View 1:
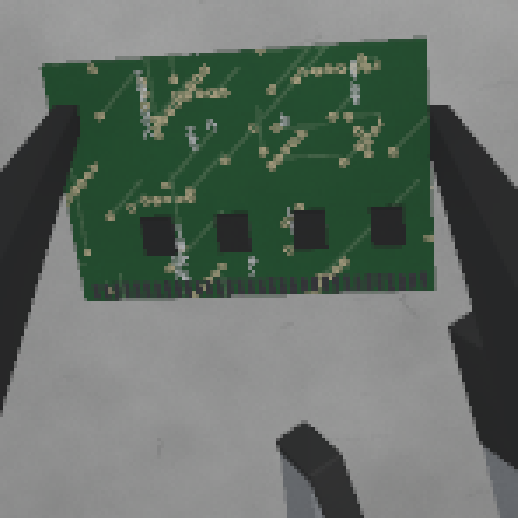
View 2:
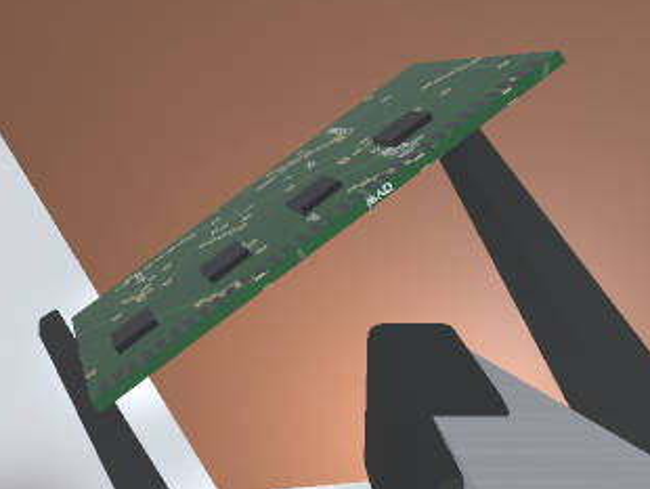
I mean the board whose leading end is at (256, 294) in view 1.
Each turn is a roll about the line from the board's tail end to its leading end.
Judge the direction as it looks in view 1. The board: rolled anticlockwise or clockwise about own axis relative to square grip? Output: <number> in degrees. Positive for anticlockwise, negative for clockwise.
-6
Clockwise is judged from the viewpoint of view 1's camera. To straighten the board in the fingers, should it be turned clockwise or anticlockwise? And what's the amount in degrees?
anticlockwise, 6°
